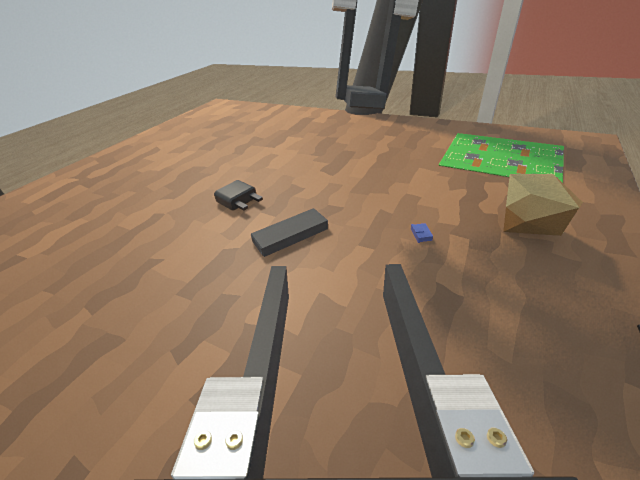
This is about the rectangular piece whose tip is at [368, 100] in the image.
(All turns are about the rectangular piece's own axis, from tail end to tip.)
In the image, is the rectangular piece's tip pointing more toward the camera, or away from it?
Toward

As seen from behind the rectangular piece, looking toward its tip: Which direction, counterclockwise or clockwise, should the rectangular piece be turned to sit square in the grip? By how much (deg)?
2 degrees counterclockwise
